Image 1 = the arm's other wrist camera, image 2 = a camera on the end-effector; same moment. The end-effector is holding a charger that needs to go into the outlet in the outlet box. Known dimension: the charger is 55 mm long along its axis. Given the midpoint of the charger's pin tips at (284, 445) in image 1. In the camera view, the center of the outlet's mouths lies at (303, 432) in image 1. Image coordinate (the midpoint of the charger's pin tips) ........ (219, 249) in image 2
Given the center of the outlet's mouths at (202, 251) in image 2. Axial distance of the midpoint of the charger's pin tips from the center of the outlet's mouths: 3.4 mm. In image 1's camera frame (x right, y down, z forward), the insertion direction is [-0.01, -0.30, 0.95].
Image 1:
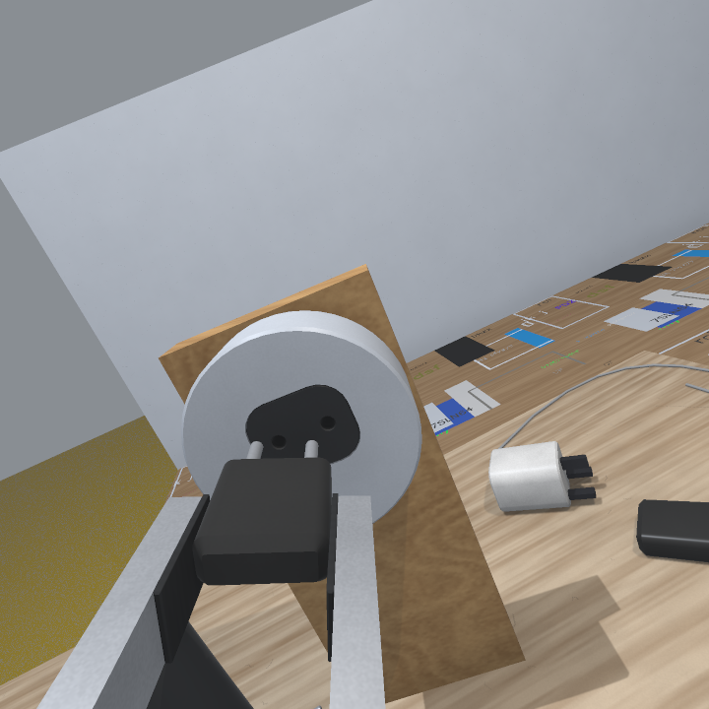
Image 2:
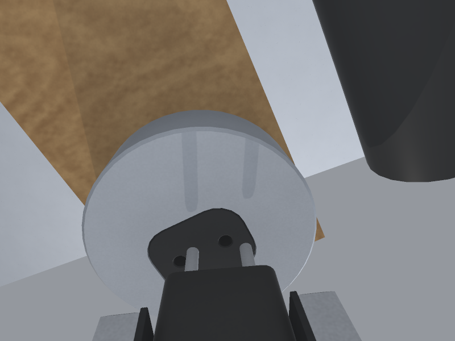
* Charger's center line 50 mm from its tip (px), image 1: (264, 553)
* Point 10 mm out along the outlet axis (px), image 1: (300, 446)
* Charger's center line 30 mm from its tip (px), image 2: (222, 316)
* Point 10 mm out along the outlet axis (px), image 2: (203, 270)
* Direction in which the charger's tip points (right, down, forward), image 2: [-0.05, -0.36, 0.93]
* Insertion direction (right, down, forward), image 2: [-0.09, -0.40, 0.91]
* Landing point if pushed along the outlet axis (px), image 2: (218, 243)
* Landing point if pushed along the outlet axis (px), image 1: (286, 440)
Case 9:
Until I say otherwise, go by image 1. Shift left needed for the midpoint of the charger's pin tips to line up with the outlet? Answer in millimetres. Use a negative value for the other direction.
-5.2
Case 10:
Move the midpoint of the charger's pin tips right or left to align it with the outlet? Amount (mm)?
Right, 5.2 mm
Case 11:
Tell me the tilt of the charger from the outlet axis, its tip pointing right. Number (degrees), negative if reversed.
-2
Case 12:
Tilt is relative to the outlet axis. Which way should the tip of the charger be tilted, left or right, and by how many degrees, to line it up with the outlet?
Right, 2 degrees
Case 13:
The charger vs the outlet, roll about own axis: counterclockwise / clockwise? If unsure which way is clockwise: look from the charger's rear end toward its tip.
Clockwise
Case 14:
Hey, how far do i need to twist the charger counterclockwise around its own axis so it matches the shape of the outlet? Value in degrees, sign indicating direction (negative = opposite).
23
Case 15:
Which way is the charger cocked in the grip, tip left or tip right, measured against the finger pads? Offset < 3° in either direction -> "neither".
neither
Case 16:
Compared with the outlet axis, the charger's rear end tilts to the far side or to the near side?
Far side
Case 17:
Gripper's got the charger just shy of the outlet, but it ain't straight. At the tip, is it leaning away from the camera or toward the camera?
Toward
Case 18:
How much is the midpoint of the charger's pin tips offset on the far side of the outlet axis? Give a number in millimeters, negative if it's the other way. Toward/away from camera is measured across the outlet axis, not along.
4.5
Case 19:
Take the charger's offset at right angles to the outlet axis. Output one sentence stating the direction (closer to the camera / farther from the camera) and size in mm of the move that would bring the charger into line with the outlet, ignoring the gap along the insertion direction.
Move it 4.5 mm closer to the camera.
